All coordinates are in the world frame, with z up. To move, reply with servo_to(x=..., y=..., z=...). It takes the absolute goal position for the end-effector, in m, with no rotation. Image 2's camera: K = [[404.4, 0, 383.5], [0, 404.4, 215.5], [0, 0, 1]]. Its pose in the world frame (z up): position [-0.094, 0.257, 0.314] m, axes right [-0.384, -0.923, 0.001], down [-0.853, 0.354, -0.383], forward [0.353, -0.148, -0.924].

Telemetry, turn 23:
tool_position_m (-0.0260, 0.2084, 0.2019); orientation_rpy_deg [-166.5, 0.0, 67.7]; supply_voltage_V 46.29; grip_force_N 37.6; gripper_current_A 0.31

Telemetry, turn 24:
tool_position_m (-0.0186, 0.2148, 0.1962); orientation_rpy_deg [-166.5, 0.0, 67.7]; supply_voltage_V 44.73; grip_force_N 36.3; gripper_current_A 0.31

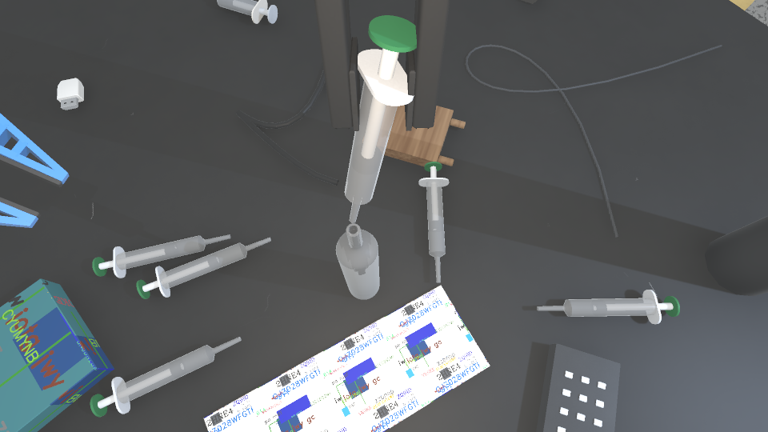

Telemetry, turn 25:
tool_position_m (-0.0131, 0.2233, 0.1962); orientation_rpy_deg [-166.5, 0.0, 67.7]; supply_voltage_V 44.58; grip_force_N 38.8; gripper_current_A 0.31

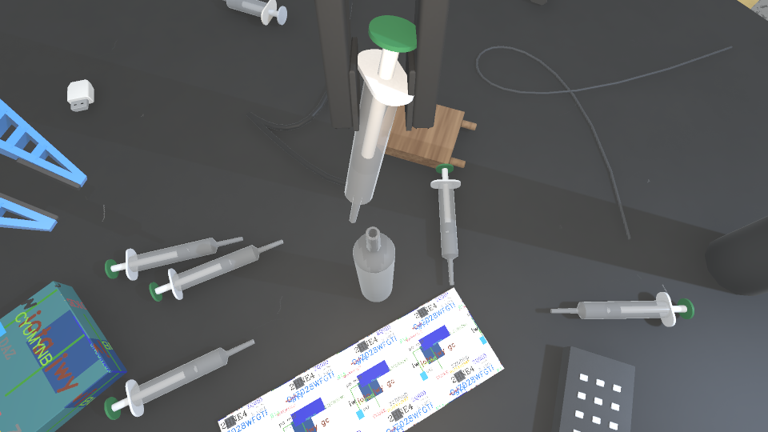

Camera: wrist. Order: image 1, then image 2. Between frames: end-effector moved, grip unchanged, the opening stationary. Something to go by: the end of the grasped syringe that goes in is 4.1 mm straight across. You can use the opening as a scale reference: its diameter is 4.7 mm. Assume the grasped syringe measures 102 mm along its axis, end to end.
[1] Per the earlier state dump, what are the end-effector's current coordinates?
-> (-0.0131, 0.2233, 0.1962)
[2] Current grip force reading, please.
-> 38.8 N
